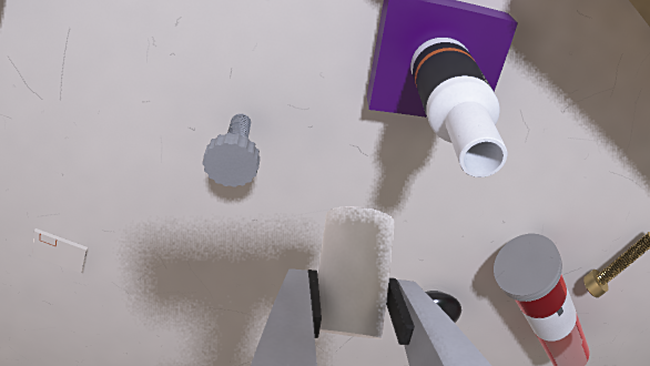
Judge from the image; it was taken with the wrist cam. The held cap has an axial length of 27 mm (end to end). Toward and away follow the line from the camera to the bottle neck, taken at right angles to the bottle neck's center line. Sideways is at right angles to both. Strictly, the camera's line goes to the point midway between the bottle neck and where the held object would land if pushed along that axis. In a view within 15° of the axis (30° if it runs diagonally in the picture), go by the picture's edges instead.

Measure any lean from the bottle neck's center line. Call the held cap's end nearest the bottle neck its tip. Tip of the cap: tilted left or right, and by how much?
Right by 15.6°
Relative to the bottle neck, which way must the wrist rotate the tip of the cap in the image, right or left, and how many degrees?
Left, 15.6 degrees
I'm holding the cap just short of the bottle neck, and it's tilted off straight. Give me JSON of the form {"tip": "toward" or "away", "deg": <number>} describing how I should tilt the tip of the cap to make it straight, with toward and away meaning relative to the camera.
{"tip": "away", "deg": 24.7}
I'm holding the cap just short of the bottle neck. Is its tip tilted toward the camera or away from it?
Toward the camera.
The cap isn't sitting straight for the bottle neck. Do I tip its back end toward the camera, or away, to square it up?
Toward
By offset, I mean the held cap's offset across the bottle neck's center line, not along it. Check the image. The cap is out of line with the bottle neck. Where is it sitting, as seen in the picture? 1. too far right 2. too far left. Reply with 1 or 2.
2
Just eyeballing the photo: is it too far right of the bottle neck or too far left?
It's too far left.
